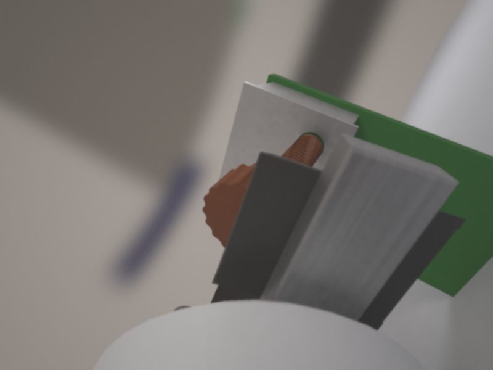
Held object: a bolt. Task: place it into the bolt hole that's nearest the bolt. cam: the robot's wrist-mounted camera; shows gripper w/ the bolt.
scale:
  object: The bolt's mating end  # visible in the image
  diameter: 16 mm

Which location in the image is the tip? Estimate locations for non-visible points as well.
[309, 146]
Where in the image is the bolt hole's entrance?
[309, 146]
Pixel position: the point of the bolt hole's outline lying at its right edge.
[324, 147]
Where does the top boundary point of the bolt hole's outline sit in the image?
[311, 132]
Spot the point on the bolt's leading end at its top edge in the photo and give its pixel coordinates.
[309, 134]
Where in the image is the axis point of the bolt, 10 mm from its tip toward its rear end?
[302, 154]
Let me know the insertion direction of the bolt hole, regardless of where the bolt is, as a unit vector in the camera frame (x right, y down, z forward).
[0.43, -0.36, 0.82]
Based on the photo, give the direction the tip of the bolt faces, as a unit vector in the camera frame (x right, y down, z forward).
[0.49, -0.50, 0.71]
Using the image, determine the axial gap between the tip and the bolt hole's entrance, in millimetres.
5.0
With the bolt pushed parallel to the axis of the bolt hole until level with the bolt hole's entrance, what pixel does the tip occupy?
[311, 144]
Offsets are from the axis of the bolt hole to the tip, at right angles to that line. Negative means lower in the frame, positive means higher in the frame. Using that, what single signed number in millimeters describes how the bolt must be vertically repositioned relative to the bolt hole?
-1.0 mm
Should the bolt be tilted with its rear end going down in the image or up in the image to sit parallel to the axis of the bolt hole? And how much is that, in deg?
9.7° up
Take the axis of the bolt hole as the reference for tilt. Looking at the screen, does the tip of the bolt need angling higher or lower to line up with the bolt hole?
Lower
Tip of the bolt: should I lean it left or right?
Left.
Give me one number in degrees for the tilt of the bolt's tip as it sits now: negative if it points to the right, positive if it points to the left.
-4.0°
